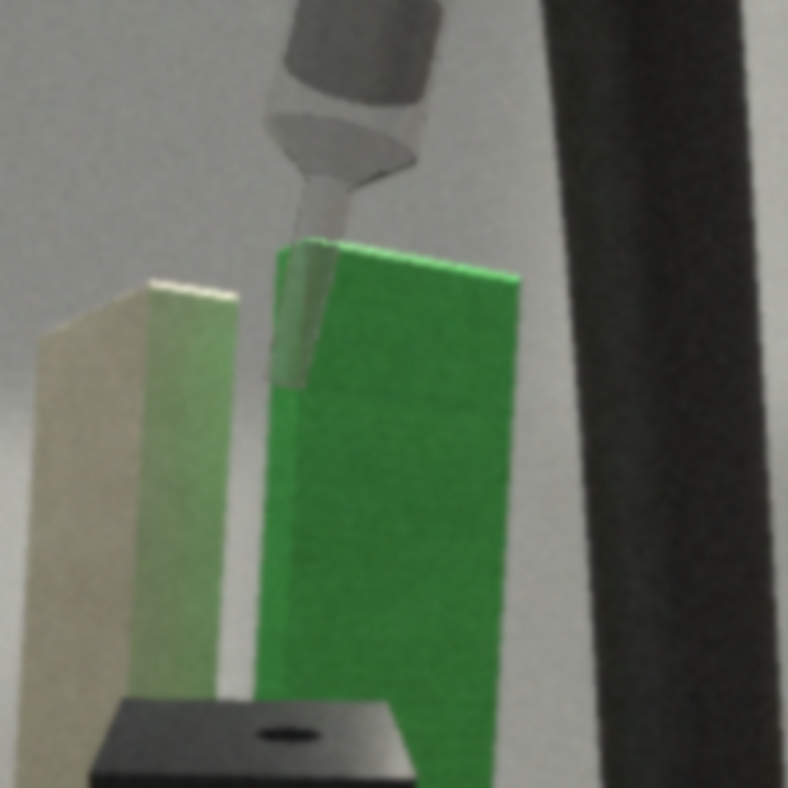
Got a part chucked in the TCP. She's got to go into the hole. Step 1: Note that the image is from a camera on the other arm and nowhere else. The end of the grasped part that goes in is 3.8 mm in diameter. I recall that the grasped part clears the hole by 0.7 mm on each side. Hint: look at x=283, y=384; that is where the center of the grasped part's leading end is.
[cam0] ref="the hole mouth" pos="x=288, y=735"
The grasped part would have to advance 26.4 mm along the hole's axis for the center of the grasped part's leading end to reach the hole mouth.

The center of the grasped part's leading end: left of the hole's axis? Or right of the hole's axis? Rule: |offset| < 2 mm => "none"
none
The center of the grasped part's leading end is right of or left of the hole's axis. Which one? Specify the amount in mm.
left, 1.0 mm
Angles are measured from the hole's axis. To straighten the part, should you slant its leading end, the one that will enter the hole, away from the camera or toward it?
away
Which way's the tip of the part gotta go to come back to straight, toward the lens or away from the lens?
Away
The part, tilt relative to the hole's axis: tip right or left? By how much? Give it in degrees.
left, 12°
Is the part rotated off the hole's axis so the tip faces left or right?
left
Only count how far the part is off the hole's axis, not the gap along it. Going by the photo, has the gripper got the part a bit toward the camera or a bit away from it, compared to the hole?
A bit away from the camera, 2.8 mm.
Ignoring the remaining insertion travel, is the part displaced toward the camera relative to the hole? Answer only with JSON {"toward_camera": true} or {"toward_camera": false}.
{"toward_camera": false}
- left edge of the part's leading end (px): x=263, y=379
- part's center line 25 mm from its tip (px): x=359, y=54
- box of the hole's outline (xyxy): [255, 727, 321, 743]
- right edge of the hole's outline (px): x=321, y=735
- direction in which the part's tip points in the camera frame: [-0.23, 0.97, 0.05]
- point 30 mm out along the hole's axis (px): x=298, y=334
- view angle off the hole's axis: 76°
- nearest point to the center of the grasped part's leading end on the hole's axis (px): x=296, y=384
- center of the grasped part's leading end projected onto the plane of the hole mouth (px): x=275, y=726
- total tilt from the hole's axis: 13°
